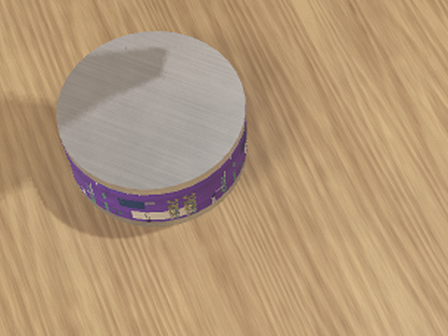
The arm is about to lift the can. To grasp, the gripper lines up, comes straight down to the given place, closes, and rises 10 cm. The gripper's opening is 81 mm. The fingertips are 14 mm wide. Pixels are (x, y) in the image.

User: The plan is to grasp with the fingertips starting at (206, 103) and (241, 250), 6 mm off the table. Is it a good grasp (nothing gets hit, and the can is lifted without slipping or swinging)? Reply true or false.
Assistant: false
